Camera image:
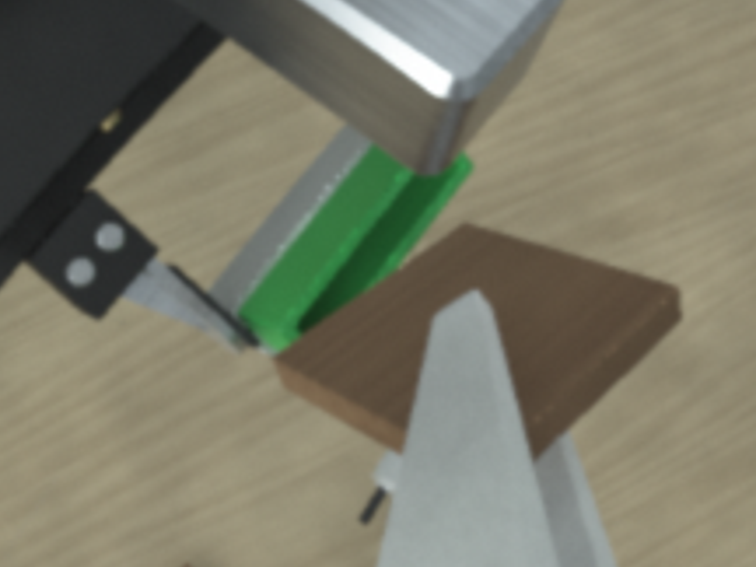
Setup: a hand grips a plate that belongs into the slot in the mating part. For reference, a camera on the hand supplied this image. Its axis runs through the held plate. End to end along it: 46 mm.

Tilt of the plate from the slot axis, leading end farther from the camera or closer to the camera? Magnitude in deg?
10.8° closer
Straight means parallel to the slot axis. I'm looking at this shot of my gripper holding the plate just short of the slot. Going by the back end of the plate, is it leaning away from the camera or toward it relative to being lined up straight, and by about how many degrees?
Away from the camera, 10.8°
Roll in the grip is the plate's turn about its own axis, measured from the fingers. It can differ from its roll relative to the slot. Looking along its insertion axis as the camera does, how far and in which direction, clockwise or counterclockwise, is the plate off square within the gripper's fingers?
It's 20.8° clockwise off square in the fingers.
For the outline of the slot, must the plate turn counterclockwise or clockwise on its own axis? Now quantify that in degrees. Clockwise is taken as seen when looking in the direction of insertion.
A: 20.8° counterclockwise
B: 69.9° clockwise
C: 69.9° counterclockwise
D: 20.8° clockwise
A
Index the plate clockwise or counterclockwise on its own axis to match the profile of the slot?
counterclockwise
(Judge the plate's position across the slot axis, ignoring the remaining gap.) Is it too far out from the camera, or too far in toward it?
Too far in toward the camera, 6.3 mm.
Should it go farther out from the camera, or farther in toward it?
Farther out from the camera, 6.3 mm.
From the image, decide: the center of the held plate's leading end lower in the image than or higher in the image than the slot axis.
lower
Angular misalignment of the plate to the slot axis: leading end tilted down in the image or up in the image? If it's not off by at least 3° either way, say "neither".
up
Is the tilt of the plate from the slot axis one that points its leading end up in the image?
yes
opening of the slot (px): (382, 243)
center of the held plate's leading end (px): (378, 299)
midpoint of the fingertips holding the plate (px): (489, 333)
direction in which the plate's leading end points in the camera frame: [-0.65, -0.29, 0.70]
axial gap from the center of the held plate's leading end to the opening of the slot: 12.2 mm
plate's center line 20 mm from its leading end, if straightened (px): (445, 316)
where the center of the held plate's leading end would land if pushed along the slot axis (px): (343, 291)
